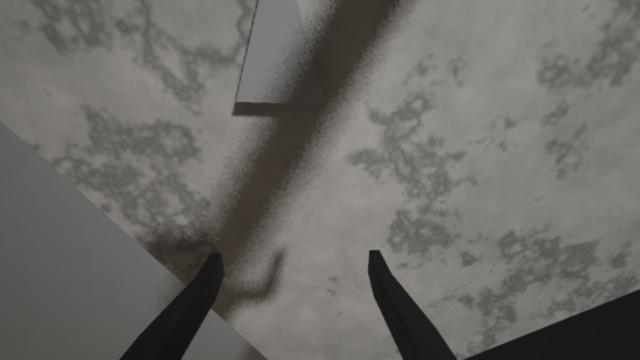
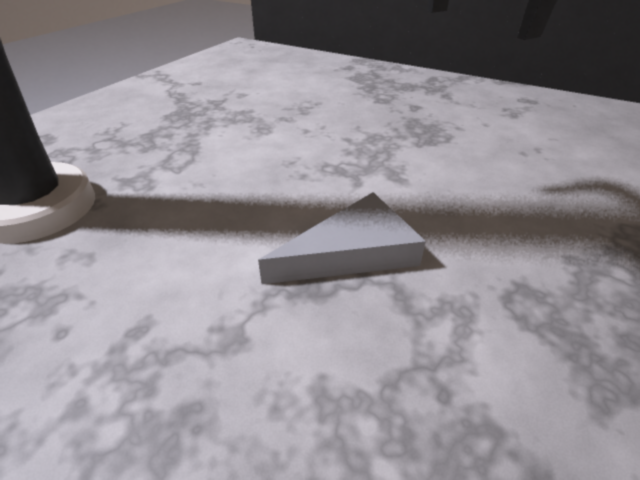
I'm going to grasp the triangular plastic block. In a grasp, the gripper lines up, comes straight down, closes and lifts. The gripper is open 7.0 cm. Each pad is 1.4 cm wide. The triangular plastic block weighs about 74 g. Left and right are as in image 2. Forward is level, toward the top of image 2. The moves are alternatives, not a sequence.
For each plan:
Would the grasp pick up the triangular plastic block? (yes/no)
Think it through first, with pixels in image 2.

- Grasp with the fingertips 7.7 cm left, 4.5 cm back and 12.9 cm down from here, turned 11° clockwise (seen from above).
Open fingertips: (332, 205) and (364, 264)
Their height above the table: 1.1 cm
Way in: clear.
The fingers overlap it by 1.2 cm from their tips.
Width at the pads: 4.8 cm
Once gripped, the pads press on it about 15° from head-on.
Weight: about 74 g
Center of mass: (354, 240), 0.2 cm horizontally from the middle of where it's gripped
The pads can hold that.
Answer: yes

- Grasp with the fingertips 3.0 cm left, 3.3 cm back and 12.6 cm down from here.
Open fingertips: (381, 196) and (439, 247)
Their height above the table: 1.4 cm
Way in: clear.
Between the pads: nothing. They close 0.4 cm to the side of it.
Answer: no

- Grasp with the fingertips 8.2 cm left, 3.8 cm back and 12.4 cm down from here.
Open fingertips: (317, 197) and (366, 248)
Their height above the table: 1.6 cm
Way in: a finger hits the triangular plastic block at (379, 242).
Answer: no

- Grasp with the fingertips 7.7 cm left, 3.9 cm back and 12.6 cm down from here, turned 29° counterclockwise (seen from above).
Open fingertips: (306, 209) and (388, 240)
Their height above the table: 1.4 cm
Way in: a finger hits the triangular plastic block at (400, 228).
Answer: no

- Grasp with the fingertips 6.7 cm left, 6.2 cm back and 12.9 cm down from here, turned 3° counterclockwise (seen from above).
Open fingertips: (334, 220) and (393, 277)
Their height above the table: 1.2 cm
Way in: clear.
The fingers overlap it by 1.2 cm from their tips.
Width at the pads: 4.8 cm
Once gripped, the pads press on it about 15° from head-on.
Weight: about 74 g
Center of mass: (354, 240), 0.1 cm horizontally from the middle of where it's gripped
The pads can hold that.
Answer: yes
